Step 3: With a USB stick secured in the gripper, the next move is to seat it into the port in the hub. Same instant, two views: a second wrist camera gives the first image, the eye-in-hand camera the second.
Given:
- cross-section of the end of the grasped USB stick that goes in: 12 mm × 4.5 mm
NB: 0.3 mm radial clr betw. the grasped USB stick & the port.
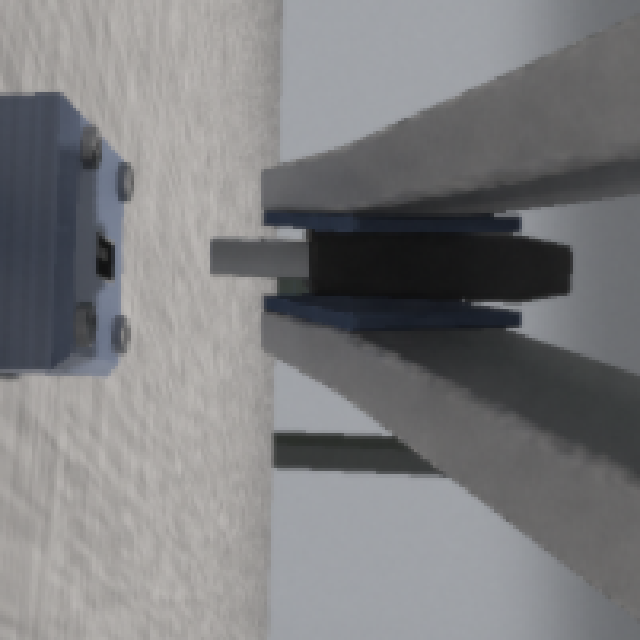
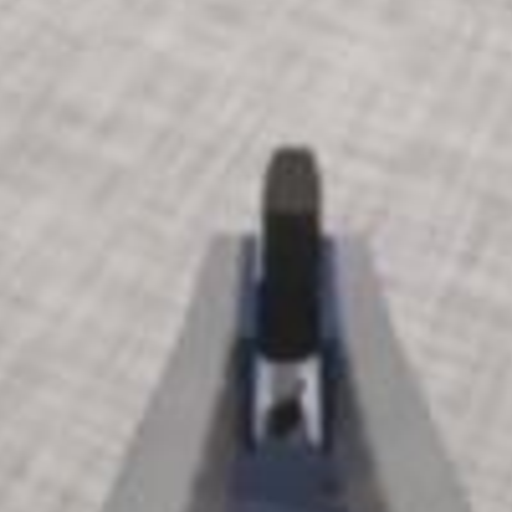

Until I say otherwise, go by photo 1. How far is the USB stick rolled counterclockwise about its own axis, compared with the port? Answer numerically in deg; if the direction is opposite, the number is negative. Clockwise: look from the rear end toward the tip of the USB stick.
9.3
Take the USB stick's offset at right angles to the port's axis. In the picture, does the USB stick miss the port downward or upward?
It misses upward in the picture.
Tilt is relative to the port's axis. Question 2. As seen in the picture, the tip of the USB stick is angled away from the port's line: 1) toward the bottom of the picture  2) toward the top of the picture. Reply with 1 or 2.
2
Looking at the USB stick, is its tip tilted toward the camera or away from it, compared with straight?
toward
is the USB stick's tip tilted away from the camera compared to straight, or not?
no
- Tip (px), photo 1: (210, 254)
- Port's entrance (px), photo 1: (105, 258)
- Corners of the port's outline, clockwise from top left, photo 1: (96, 232), (114, 245), (113, 283), (95, 273)
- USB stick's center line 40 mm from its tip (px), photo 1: (541, 267)
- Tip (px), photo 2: (283, 366)
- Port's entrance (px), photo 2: (287, 406)
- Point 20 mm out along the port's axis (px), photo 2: (288, 344)
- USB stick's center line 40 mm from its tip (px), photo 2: (293, 189)
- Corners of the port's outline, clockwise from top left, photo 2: (279, 372), (308, 377), (296, 441), (266, 437)
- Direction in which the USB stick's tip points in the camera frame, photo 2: [-0.05, 0.78, 0.62]
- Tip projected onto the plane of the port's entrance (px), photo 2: (283, 407)
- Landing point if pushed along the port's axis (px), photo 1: (105, 253)
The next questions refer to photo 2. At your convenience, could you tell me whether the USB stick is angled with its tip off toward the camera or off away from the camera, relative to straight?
Toward
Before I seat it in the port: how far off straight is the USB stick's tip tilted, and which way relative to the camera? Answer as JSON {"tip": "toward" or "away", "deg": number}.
{"tip": "toward", "deg": 5.3}
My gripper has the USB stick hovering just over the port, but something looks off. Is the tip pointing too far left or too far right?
Too far left.
